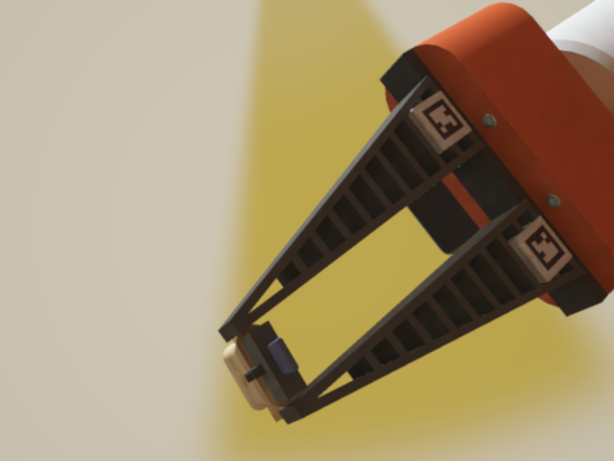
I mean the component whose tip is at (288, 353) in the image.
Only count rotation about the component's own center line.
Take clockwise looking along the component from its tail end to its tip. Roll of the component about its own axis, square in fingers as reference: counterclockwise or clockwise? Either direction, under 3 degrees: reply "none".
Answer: counterclockwise
